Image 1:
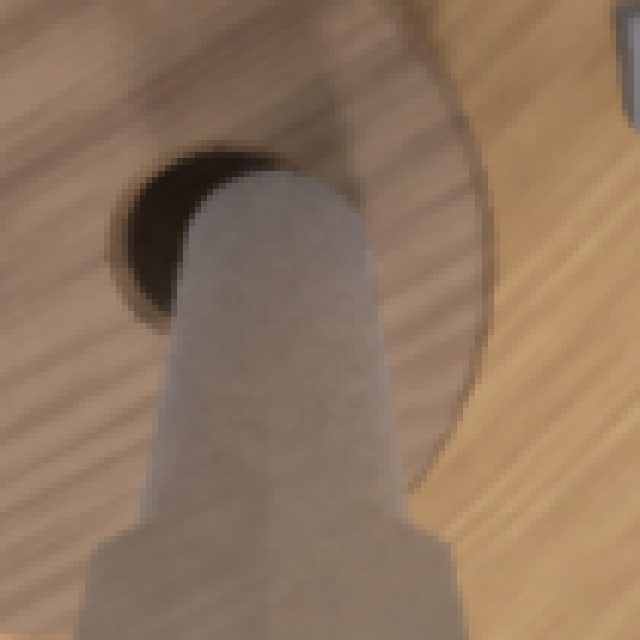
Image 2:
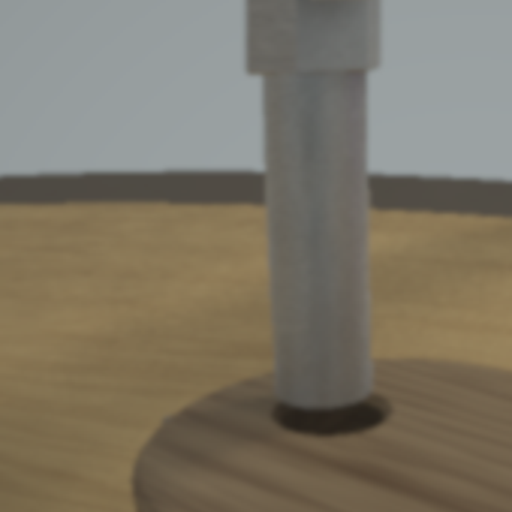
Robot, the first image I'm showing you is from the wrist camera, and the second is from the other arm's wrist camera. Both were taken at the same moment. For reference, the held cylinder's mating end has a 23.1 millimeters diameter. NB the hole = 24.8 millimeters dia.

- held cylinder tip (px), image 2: (323, 389)
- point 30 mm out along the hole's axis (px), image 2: (327, 287)
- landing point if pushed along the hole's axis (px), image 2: (324, 400)
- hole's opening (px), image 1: (221, 249)
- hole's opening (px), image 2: (332, 411)
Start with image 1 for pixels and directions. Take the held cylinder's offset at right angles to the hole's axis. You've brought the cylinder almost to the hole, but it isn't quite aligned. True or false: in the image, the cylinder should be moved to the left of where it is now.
True
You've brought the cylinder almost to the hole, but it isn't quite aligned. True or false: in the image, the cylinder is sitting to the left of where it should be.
False
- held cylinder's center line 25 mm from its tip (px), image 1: (276, 345)
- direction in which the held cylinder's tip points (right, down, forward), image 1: [0.00, -0.37, 0.93]
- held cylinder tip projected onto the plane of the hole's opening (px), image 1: (277, 251)
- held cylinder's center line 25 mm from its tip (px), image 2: (319, 289)
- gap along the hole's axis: 3 mm
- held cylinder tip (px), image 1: (277, 259)
